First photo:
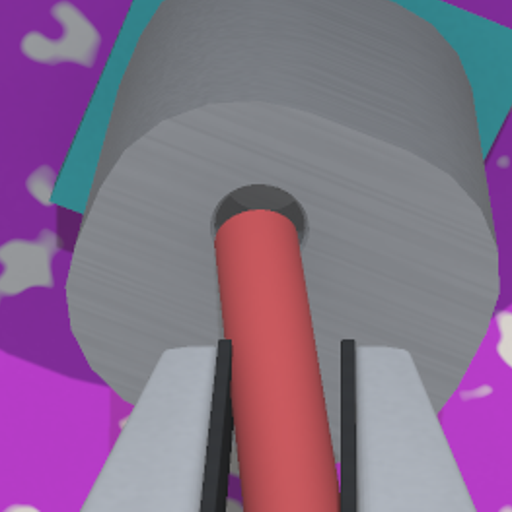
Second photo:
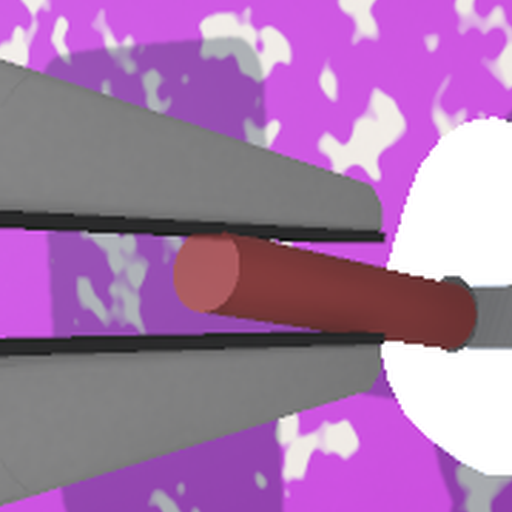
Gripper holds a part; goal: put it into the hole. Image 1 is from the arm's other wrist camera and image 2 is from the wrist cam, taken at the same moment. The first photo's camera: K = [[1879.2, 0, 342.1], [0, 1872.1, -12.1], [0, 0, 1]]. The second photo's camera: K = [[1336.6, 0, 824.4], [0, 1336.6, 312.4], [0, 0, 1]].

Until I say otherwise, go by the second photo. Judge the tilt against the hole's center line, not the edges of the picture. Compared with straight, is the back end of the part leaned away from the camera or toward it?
Toward the camera

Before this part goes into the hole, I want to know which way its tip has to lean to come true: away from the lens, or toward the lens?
Toward the lens

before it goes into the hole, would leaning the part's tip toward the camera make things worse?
no

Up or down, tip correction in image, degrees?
Up 7°

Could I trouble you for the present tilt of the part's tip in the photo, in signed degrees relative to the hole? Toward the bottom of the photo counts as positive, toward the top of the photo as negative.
+7°
